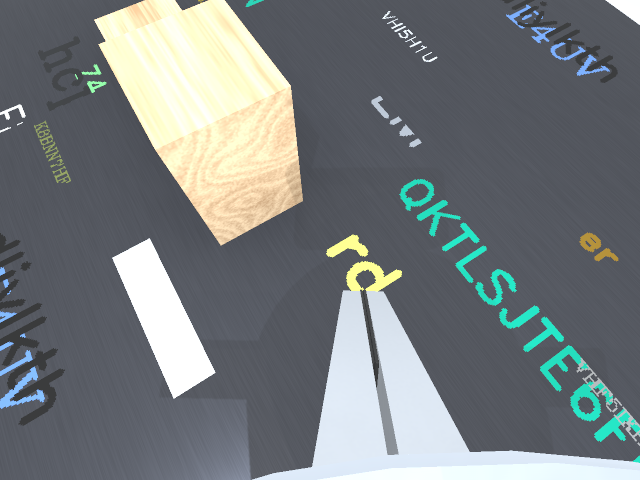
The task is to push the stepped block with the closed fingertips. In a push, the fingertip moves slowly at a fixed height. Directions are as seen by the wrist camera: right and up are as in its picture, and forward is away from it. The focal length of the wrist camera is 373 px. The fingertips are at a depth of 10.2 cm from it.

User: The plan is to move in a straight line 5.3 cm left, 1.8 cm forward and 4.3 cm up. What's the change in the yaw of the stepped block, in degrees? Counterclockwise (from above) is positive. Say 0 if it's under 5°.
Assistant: -15

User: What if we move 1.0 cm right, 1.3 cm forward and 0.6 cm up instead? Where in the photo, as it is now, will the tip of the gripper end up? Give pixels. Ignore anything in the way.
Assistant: (387, 279)
